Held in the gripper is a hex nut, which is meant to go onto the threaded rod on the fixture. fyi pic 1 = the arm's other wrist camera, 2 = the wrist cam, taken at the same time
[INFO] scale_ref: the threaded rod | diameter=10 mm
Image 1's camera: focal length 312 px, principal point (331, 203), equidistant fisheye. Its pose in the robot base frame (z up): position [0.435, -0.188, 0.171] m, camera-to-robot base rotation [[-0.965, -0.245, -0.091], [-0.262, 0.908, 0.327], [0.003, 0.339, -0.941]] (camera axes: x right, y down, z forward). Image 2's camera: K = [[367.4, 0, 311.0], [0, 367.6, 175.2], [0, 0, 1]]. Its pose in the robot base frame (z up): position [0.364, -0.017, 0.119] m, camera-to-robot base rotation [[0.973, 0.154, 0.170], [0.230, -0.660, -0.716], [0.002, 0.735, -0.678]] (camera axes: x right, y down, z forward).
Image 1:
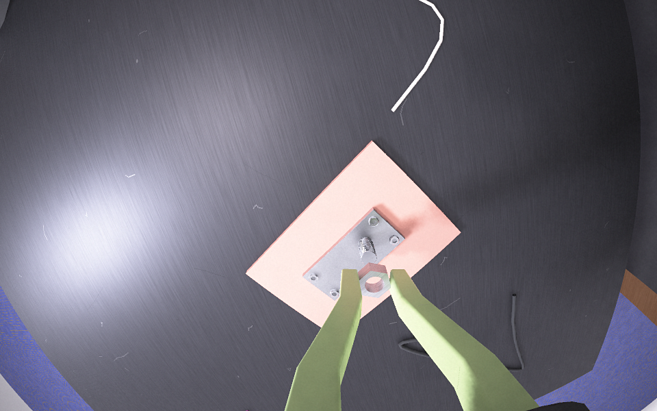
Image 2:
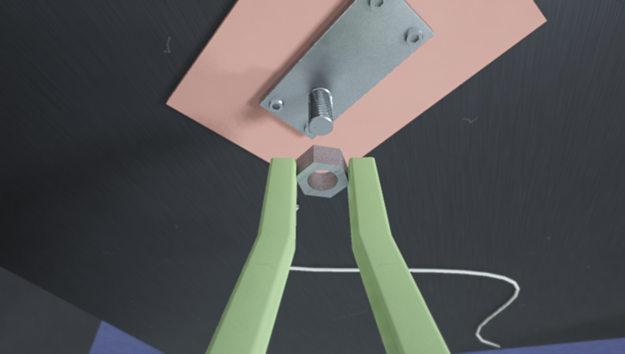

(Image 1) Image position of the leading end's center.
(372, 275)

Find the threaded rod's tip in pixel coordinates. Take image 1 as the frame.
(368, 258)

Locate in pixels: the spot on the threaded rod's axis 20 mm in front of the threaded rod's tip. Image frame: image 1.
(372, 276)

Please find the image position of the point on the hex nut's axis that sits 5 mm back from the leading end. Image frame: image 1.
(373, 281)

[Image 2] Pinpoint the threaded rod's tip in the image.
(320, 126)

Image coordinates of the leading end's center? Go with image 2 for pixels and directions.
(321, 162)

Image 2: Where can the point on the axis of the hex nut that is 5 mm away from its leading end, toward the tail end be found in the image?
(322, 173)

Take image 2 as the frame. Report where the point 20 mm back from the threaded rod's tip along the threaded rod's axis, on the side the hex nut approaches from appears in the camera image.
(321, 164)

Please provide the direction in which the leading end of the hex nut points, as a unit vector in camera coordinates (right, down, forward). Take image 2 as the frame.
[0.00, -0.73, 0.68]

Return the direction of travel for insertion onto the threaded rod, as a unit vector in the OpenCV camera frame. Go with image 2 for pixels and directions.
[0.00, -0.74, 0.68]

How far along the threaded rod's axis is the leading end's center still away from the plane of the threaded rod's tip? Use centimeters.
1.93 cm

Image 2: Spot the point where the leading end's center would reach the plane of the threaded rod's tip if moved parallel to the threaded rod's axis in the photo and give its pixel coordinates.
(320, 126)

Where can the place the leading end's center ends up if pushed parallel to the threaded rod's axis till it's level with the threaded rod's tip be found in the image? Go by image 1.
(368, 258)

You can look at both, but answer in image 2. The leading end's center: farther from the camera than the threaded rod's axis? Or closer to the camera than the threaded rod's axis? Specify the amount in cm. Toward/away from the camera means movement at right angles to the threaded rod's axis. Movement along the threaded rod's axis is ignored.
0.00 cm
